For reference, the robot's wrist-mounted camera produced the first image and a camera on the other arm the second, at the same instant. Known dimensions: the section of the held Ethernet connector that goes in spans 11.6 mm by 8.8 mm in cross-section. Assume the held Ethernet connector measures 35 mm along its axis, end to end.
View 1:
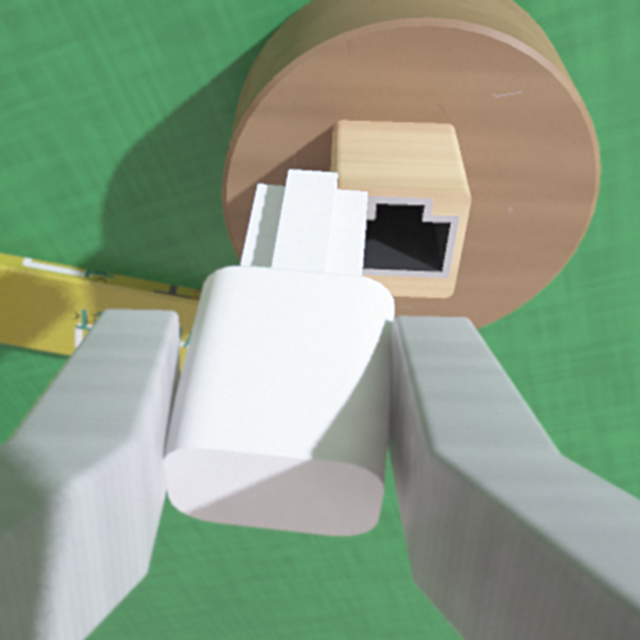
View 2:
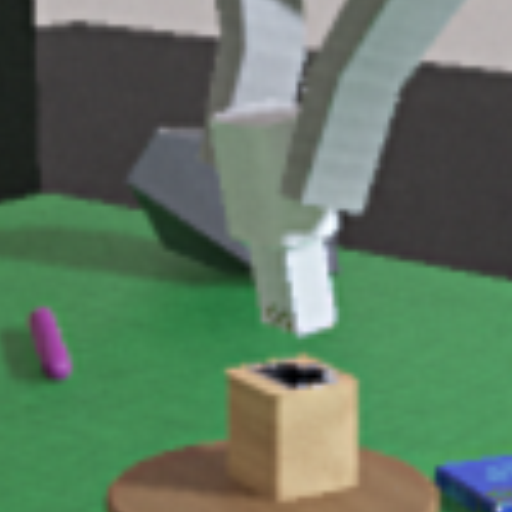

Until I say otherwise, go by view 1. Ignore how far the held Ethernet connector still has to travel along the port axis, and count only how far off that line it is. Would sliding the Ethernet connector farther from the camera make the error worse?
No
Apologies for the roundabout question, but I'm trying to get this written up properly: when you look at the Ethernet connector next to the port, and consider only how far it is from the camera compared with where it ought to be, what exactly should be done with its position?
Move it farther from the camera
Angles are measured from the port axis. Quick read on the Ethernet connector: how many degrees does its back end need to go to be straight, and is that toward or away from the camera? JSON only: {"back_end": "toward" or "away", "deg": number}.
{"back_end": "toward", "deg": 9}
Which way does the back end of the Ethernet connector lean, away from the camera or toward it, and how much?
Away from the camera, 9 degrees.
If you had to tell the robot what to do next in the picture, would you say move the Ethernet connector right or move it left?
I'd say move it right.
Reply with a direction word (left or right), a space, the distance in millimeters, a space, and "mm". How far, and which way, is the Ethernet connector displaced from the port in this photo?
left 9.3 mm
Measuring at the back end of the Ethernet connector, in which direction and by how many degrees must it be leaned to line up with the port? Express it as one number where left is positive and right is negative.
-4°
